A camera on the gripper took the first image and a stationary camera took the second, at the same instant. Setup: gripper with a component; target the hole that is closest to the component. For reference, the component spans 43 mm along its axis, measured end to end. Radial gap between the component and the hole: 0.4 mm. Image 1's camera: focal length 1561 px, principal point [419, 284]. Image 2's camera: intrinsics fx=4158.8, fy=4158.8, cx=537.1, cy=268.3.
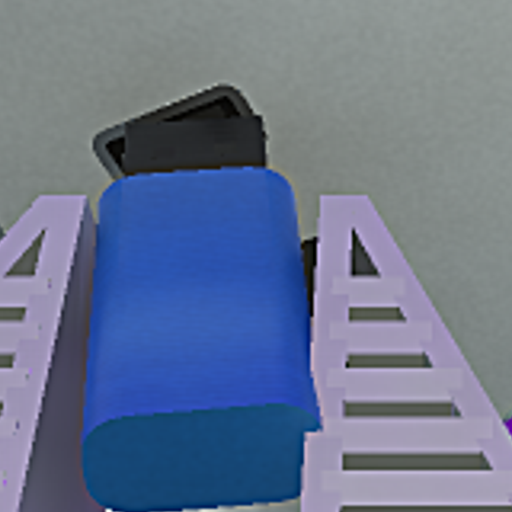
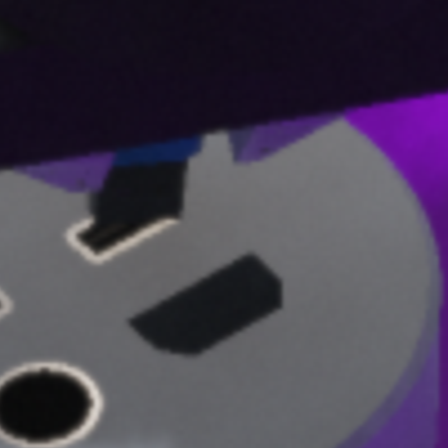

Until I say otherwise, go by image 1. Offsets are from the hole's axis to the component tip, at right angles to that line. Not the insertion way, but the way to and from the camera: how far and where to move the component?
1.2 mm farther from the camera

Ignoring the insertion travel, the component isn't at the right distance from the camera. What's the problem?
It's too close to the camera.

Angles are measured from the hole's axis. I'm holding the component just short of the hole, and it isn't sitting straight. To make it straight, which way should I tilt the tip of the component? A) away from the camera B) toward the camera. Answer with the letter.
B

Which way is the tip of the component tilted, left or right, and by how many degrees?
Left, 6 degrees

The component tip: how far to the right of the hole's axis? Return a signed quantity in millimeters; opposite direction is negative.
1.4

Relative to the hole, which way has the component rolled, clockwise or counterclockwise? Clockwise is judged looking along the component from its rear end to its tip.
clockwise

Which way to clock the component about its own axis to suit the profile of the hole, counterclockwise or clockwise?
counterclockwise

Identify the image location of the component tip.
[196, 141]

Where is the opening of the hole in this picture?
[179, 141]

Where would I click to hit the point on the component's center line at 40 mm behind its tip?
[204, 432]

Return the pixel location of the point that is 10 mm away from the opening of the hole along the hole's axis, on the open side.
[165, 207]

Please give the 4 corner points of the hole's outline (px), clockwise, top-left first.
[102, 143], [228, 93], [256, 139], [132, 187]

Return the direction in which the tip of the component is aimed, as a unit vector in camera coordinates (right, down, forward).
[-0.13, -0.57, 0.81]

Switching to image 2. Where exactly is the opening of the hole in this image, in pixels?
[123, 224]

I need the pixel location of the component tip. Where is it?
[134, 213]

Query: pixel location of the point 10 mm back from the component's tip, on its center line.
[140, 155]

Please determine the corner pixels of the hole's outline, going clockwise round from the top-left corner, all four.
[72, 235], [150, 193], [173, 214], [96, 257]

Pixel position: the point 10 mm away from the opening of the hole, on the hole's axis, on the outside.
[120, 171]

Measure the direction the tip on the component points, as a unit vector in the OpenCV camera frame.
[-0.14, 0.75, 0.64]

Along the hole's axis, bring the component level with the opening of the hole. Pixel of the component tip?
[134, 218]

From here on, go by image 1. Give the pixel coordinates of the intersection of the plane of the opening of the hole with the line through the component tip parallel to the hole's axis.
[197, 134]

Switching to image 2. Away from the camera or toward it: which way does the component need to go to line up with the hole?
toward

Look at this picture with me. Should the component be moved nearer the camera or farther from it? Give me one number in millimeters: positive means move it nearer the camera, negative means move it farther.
+1.0 mm
